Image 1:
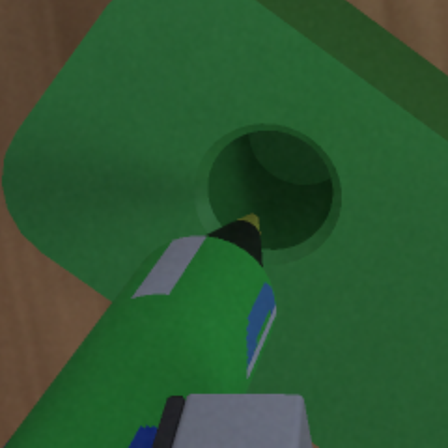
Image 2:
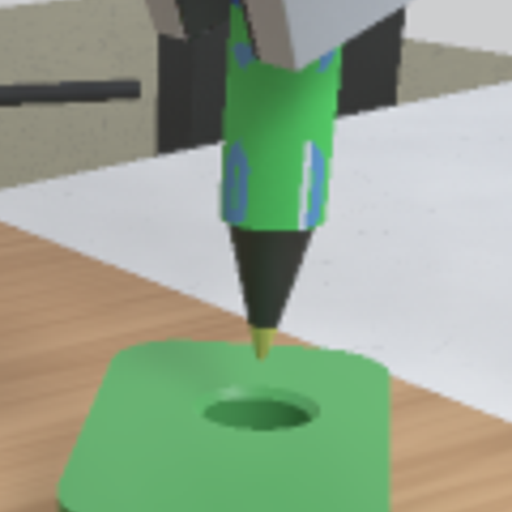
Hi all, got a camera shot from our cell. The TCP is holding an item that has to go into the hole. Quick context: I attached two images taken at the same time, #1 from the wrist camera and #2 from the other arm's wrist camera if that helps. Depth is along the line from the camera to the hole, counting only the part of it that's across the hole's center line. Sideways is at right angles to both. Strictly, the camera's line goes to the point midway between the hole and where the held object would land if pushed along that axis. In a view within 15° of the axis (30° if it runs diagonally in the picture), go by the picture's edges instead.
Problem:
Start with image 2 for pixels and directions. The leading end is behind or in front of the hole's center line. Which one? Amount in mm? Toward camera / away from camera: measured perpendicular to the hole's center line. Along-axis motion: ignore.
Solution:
Behind, 0.2 mm
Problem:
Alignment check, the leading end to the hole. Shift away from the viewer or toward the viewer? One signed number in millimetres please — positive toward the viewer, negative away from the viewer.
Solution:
0.2
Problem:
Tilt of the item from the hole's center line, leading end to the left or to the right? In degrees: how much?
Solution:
0°
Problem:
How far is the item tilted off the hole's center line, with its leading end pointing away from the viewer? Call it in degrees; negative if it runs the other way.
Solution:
0
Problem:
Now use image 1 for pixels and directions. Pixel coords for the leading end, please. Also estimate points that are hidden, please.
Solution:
(252, 219)
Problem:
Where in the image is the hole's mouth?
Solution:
(267, 195)
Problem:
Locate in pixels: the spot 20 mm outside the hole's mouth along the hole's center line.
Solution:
(222, 274)
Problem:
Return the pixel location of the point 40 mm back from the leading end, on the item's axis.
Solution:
(125, 439)
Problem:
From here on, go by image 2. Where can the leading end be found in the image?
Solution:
(261, 358)
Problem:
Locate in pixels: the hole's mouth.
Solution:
(256, 407)
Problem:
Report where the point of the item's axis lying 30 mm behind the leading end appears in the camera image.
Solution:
(278, 137)
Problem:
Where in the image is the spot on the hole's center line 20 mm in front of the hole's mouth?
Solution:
(266, 269)
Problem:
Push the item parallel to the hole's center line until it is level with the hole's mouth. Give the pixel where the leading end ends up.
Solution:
(257, 407)
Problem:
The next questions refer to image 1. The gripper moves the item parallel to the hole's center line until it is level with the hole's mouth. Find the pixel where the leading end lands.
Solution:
(266, 193)
